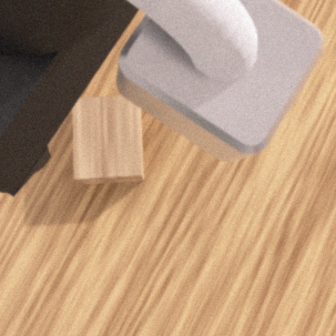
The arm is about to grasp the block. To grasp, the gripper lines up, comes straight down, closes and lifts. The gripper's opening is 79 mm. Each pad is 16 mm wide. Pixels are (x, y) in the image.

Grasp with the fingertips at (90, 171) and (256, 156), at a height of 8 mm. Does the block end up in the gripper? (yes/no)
no
